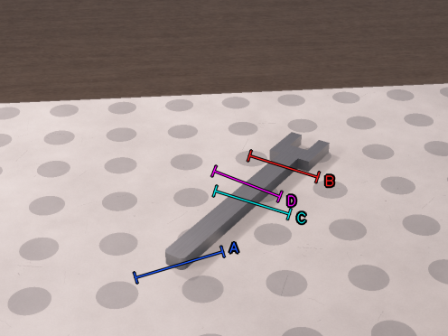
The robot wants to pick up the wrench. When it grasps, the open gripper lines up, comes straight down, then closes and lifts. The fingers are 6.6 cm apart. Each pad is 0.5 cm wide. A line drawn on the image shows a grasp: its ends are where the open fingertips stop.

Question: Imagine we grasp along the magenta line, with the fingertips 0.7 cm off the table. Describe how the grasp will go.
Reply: It's held firmly, and lifts cleanly.
